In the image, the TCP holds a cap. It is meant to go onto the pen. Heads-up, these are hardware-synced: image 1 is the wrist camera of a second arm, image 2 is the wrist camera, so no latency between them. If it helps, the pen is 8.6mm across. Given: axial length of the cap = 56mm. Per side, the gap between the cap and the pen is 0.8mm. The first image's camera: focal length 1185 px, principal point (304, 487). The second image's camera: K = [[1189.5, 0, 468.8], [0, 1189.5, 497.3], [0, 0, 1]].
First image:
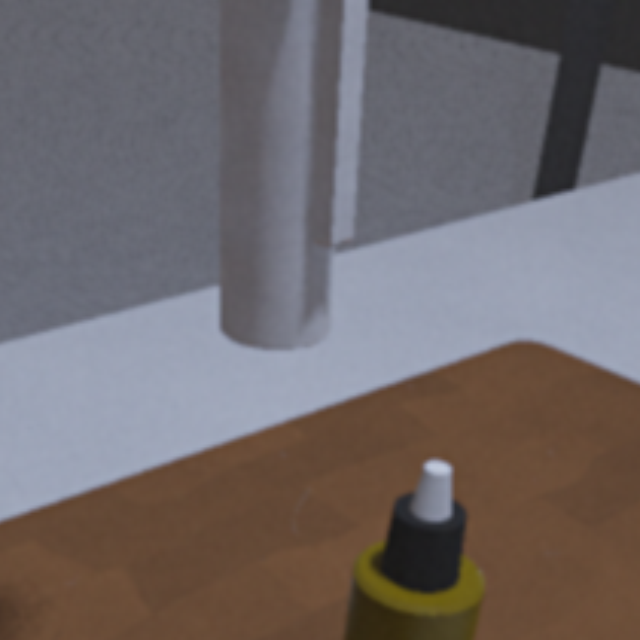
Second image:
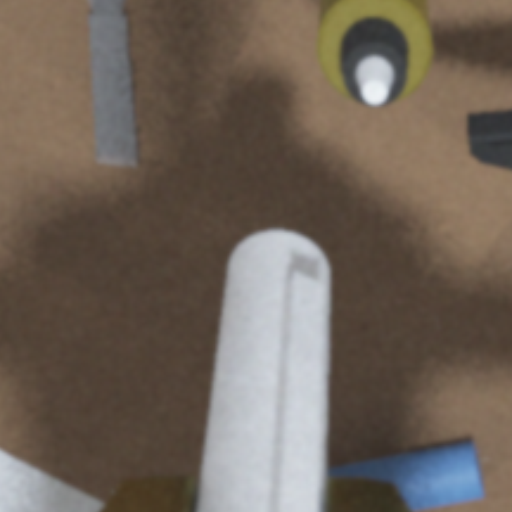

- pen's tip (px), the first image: (437, 467)
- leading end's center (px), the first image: (274, 329)
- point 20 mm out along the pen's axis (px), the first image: (470, 280)
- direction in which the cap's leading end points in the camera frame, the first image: [-0.04, 0.86, 0.50]
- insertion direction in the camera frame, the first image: [-0.10, 0.86, 0.49]
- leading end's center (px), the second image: (279, 273)
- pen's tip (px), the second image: (374, 92)
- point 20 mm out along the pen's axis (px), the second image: (374, 169)
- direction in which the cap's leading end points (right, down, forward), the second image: [-0.07, -0.70, 0.72]
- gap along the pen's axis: 0.0077 m
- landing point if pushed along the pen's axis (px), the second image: (283, 241)
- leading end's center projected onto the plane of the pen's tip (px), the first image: (268, 393)
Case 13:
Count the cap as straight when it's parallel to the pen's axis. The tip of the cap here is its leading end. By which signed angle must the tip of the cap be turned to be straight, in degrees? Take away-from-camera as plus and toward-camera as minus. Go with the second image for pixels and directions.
+3°
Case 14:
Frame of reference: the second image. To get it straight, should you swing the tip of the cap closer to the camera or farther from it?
farther
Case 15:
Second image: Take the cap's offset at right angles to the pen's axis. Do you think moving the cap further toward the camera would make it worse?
No
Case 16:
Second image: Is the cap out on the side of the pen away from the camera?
Yes
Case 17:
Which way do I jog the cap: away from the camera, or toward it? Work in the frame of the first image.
toward
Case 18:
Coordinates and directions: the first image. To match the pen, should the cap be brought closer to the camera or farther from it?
Closer
